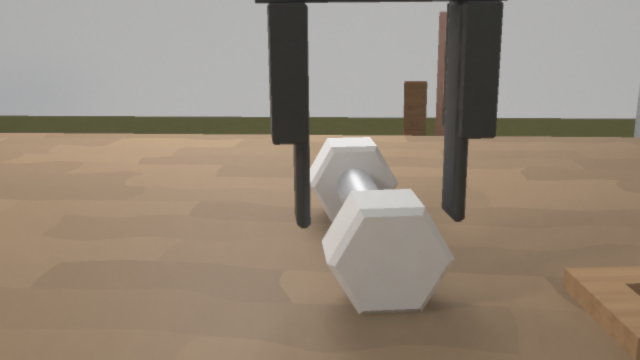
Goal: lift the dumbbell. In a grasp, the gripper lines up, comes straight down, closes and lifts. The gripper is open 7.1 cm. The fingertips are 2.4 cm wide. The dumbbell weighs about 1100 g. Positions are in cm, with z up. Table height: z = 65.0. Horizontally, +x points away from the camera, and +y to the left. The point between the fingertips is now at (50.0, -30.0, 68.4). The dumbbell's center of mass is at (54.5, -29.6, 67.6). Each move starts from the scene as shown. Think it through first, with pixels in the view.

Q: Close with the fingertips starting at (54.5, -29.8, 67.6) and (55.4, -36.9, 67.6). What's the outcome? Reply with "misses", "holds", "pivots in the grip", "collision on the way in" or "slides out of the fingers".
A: Open fingertips: (369, 207) and (486, 201)
Their height above the table: 2.6 cm
Way in: a finger hits the dumbbell at (368, 194).
Answer: collision on the way in

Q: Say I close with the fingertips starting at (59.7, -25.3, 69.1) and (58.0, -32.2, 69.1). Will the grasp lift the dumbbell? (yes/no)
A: Open fingertips: (293, 162) and (402, 167)
Their height above the table: 4.1 cm
Way in: clear.
The fingers overlap it by 1.0 cm from their tips.
They meet a corner or a slope.
That's too steep for friction to hold.
Answer: no

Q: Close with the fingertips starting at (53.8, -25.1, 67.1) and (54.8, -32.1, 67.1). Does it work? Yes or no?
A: Open fingertips: (286, 220) and (407, 214)
Their height above the table: 2.1 cm
Way in: clear.
The fingers overlap it by 1.7 cm from their tips.
Width at the pads: 2.3 cm
Once gripped, the pads press on it head-on.
Weight: about 1100 g
Center of mass: (365, 208), 0.1 cm horizontally from the middle of where it's gripped
The pads can hold that.
Answer: Yes

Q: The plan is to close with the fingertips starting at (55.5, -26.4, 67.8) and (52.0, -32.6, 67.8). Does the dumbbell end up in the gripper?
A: Open fingertips: (309, 200) and (423, 217)
Their height above the table: 2.8 cm
Way in: clear.
The fingers overlap it by 1.0 cm from their tips.
They meet a corner or a slope.
That's too steep for friction to hold.
Answer: No

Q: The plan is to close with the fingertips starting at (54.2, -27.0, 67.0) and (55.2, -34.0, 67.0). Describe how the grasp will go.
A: Open fingertips: (320, 219) and (438, 212)
Their height above the table: 2.0 cm
Way in: clear.
The fingers overlap it by 1.7 cm from their tips.
Width at the pads: 2.4 cm
Once gripped, the pads press on it head-on.
Weight: about 1100 g
Center of mass: (365, 208), 0.1 cm horizontally from the middle of where it's gripped
The pads can hold that.
Answer: It's held firmly, and lifts cleanly.
